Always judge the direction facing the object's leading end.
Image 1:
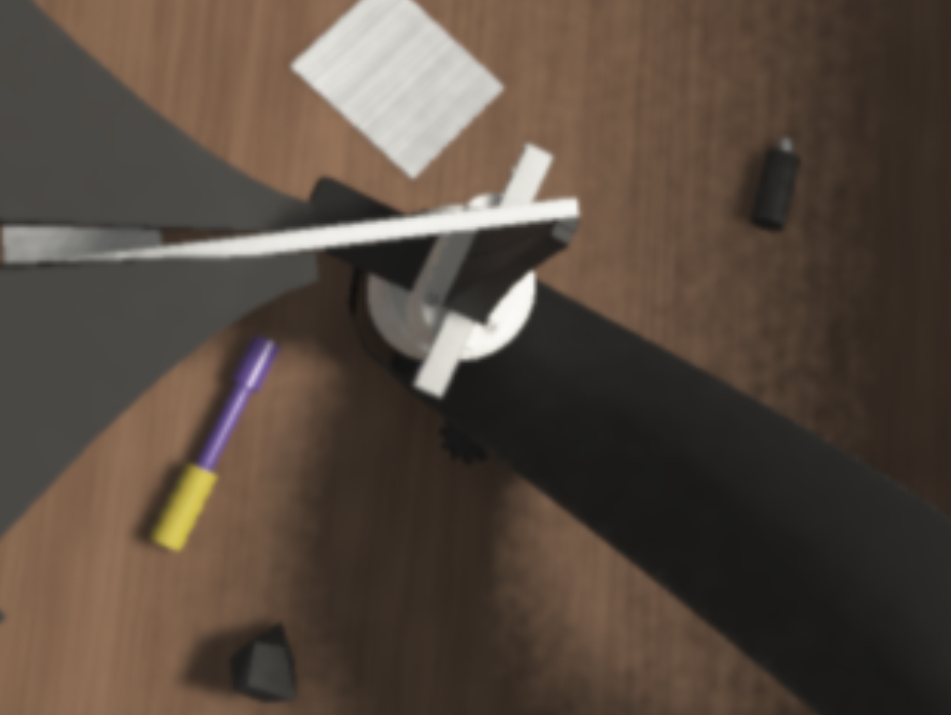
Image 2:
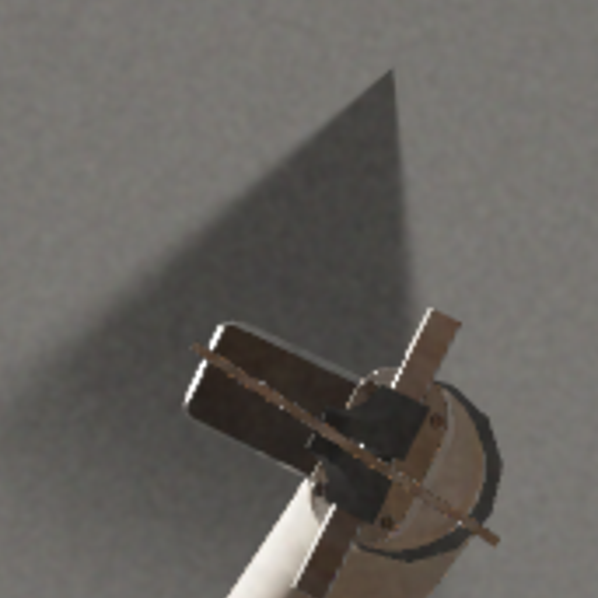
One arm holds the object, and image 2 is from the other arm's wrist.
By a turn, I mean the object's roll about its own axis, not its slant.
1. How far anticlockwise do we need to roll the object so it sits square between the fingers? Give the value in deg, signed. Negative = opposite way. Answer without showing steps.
+6.5
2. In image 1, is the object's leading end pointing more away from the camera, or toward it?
Away
